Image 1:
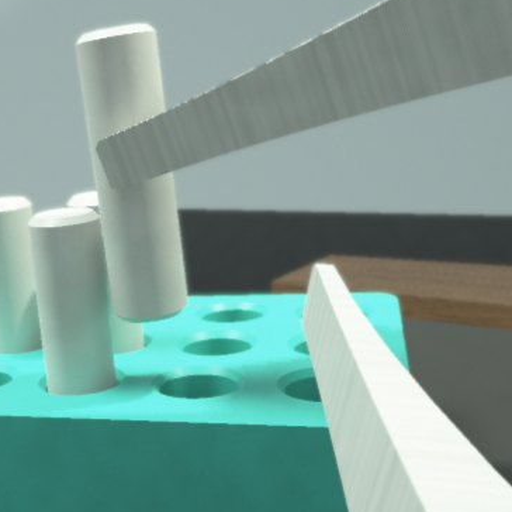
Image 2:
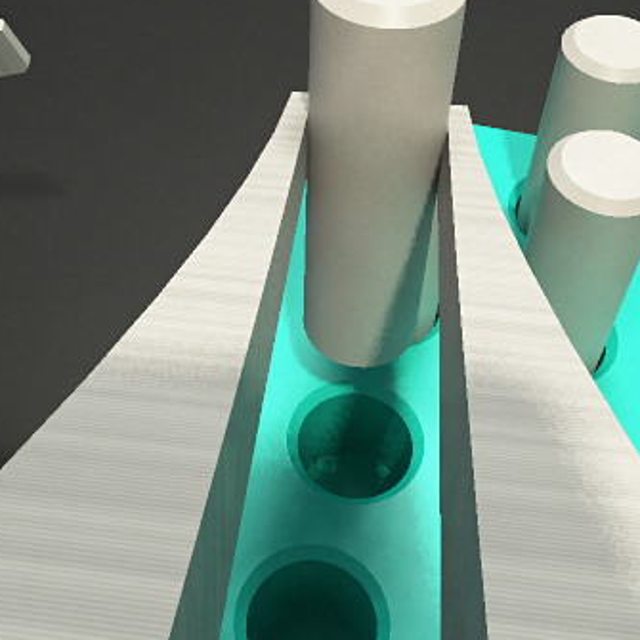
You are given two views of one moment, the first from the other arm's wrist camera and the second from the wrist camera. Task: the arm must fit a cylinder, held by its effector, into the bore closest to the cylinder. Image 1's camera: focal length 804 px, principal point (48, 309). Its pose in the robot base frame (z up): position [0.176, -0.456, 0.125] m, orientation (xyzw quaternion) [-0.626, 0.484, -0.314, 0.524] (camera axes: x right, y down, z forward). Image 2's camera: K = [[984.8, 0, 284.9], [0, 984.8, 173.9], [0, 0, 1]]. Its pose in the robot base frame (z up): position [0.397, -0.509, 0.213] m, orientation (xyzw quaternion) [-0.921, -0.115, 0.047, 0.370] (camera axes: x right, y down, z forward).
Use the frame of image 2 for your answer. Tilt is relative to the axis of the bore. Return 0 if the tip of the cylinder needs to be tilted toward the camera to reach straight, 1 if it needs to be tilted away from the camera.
1

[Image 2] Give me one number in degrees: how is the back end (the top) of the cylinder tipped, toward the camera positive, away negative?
-2.6°

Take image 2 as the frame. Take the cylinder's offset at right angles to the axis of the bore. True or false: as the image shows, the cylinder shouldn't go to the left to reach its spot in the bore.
True

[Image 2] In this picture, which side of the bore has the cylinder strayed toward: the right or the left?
It has strayed toward the left.

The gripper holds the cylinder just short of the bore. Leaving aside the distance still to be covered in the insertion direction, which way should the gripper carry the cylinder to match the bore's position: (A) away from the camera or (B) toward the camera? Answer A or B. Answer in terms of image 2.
B

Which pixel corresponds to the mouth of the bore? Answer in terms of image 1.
(197, 381)

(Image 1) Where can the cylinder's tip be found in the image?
(151, 313)

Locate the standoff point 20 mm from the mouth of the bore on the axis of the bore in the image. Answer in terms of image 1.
(192, 312)

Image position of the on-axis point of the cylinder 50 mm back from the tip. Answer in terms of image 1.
(127, 130)

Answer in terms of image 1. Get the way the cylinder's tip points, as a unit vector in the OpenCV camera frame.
[0.16, 0.96, 0.25]

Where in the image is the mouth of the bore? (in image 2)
(355, 439)

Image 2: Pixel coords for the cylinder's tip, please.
(359, 327)

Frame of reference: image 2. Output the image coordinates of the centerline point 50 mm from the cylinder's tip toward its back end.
(377, 117)

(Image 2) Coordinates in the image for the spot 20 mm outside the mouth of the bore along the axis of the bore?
(361, 382)

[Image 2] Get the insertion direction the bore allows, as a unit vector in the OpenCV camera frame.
[0.00, 0.69, 0.72]

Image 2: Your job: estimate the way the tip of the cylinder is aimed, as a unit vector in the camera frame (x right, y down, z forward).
[0.00, 0.72, 0.69]

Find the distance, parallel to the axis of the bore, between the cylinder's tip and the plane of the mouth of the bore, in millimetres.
20.6 mm

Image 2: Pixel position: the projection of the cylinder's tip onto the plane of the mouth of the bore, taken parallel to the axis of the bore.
(353, 387)

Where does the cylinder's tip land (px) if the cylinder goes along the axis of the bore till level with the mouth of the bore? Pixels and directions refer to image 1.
(157, 384)

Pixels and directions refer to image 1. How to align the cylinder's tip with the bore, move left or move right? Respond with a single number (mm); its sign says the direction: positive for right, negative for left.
11.2
